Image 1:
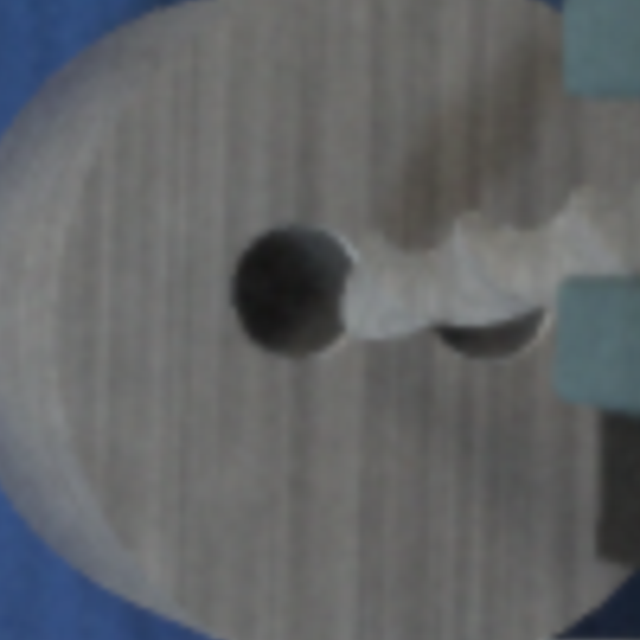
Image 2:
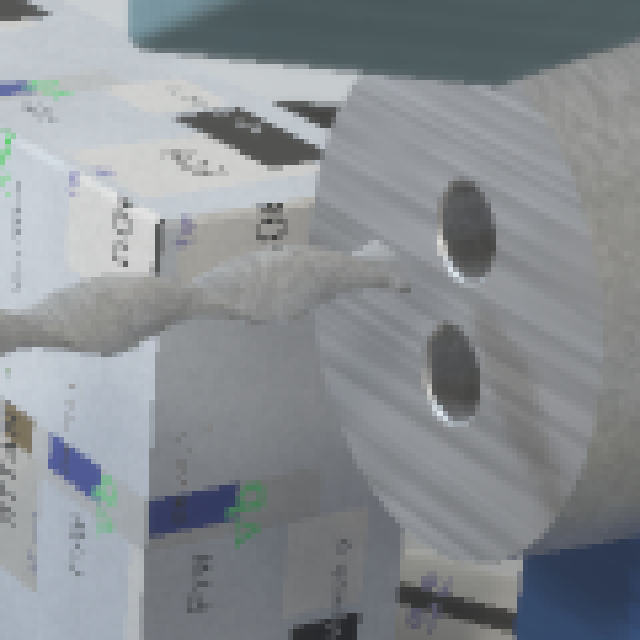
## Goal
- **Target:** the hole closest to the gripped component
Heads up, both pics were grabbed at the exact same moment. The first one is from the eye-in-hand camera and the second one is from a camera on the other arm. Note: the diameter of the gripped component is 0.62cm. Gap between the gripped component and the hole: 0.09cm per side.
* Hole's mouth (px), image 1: (298, 291)
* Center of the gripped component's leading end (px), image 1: (368, 287)
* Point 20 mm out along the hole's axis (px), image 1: (414, 301)
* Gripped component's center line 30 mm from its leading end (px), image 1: (566, 251)
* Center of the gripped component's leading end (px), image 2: (390, 267)
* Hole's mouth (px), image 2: (465, 232)
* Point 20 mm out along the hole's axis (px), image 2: (250, 262)
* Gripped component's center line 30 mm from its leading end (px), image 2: (73, 322)
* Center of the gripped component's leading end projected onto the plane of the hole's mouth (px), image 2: (466, 256)
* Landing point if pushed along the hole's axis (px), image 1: (328, 284)
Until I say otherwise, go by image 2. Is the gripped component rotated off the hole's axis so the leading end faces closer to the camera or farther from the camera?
Farther
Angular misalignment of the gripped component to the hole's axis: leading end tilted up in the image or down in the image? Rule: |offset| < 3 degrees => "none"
none
